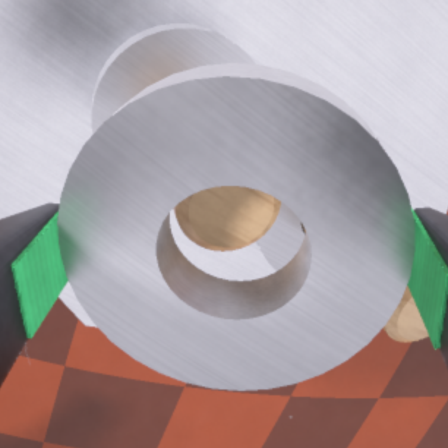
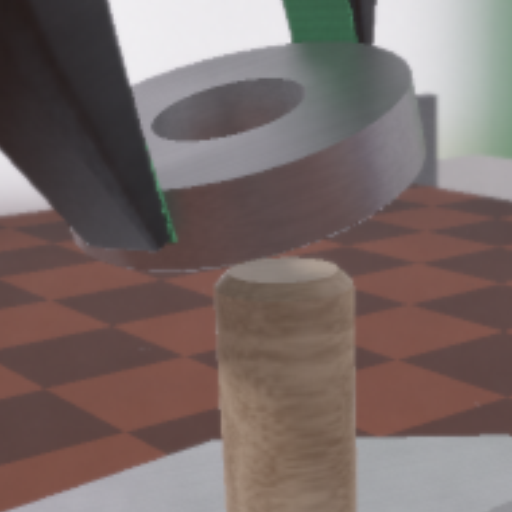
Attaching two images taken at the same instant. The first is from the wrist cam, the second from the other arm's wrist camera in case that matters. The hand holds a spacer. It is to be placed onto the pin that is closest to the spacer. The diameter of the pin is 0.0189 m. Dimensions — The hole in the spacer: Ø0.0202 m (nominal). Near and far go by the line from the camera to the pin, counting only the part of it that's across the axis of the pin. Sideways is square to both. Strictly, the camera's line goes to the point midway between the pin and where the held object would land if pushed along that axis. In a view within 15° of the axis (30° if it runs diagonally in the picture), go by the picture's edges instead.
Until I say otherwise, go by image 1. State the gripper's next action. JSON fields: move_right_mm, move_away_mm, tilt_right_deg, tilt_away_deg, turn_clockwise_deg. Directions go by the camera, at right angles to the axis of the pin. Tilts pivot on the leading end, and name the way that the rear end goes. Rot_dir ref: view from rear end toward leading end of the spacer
{"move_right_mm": 0.3, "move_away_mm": 4.1, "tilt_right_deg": 15, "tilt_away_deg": 10, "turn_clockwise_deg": 0}
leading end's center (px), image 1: [237, 222]
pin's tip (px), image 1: [232, 209]
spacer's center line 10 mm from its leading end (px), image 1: [233, 255]
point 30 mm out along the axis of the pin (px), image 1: [291, 311]
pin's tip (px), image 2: [283, 269]
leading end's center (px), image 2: [248, 183]
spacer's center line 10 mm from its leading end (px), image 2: [229, 112]
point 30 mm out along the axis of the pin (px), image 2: [275, 39]
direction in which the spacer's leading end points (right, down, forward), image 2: [0.19, 0.83, 0.53]
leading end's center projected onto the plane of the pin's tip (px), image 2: [252, 270]
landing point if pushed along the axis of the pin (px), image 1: [220, 191]
